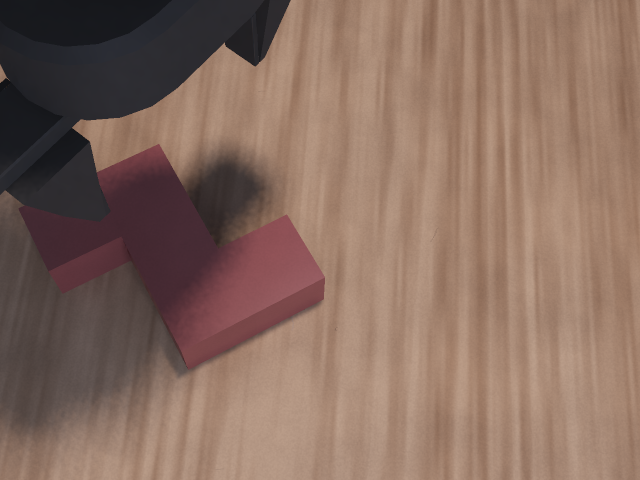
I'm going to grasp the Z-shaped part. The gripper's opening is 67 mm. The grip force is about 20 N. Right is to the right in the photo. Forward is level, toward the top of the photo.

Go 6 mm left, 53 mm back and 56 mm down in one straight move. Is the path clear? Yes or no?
Yes
